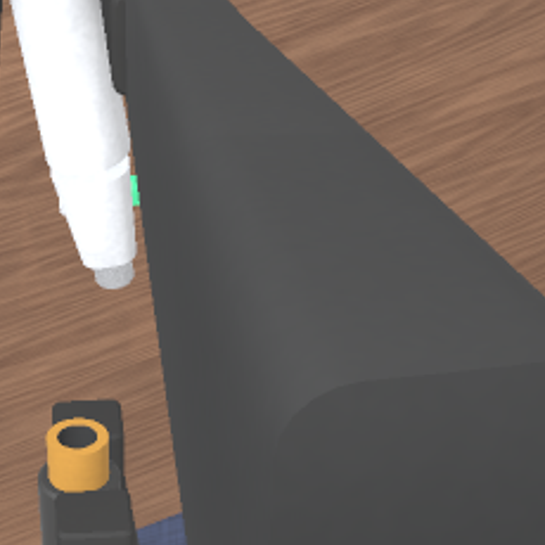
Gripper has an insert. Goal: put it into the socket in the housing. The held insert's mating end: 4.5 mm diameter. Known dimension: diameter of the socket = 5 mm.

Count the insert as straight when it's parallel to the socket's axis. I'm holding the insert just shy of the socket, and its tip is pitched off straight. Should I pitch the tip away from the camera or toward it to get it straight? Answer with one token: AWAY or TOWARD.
TOWARD
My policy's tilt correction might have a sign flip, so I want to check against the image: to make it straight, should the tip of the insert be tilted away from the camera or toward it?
The tip should be tilted toward the camera.
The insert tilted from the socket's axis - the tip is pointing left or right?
Right
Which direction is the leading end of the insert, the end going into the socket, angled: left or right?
right
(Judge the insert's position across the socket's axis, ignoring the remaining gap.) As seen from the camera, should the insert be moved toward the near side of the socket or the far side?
far
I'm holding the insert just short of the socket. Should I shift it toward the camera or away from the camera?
I should shift it away from the camera.
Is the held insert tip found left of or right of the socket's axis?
Right
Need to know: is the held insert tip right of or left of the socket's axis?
Right
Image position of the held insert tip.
(115, 277)
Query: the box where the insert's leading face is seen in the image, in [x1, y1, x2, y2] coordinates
[96, 265, 134, 289]
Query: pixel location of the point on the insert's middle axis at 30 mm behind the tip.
(68, 57)
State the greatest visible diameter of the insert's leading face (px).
39 px
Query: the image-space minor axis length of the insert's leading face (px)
24 px
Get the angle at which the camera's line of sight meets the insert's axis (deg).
51.7°
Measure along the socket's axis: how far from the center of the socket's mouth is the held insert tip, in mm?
27.5 mm
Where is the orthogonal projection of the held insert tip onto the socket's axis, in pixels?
(69, 256)
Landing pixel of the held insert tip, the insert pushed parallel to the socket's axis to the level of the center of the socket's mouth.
(119, 460)
